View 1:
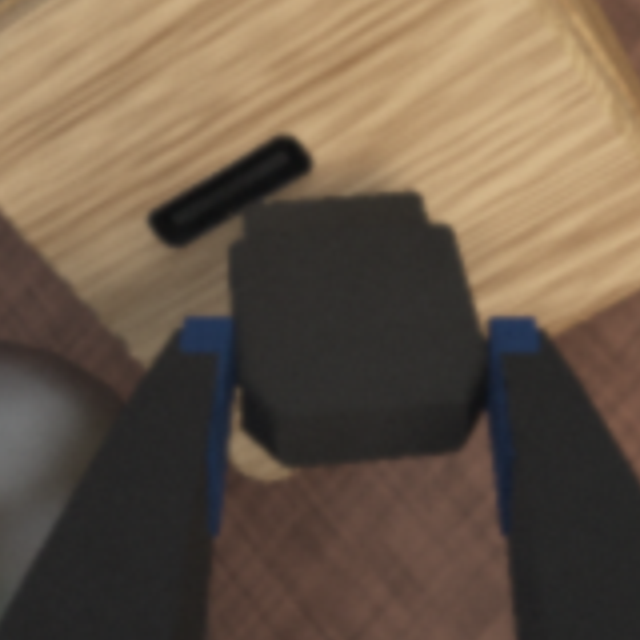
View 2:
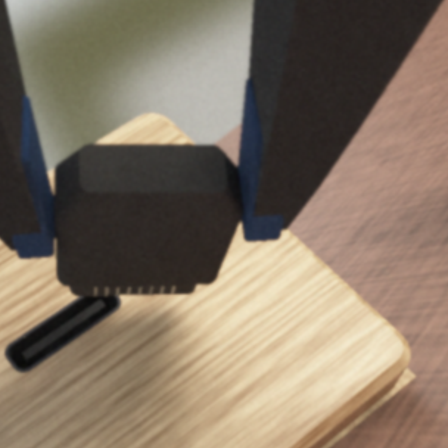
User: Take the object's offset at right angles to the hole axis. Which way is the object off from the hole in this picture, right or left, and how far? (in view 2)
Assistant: Right, 14.3 mm
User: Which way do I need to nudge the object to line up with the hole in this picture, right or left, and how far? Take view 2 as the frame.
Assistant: Left, 14.3 mm
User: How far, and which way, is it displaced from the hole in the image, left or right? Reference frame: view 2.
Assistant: 14.3 mm right
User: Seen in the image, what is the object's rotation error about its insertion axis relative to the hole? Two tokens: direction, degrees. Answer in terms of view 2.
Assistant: clockwise 34
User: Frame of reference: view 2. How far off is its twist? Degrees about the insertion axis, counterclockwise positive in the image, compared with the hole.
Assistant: -34
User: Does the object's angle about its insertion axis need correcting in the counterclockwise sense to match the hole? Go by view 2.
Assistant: Yes.
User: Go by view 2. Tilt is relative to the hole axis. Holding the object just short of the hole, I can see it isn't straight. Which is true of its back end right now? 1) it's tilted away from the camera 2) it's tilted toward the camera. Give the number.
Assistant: 2
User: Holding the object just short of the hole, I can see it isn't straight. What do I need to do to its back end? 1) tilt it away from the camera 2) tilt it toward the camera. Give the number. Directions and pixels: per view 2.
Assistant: 1
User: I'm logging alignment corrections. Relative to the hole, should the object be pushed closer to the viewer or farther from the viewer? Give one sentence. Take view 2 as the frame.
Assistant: It should be pushed closer to the viewer.
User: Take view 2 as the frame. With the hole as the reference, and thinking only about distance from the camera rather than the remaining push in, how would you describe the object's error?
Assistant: Further from the camera than the target
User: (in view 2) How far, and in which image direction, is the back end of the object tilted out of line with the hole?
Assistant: 6° to the right
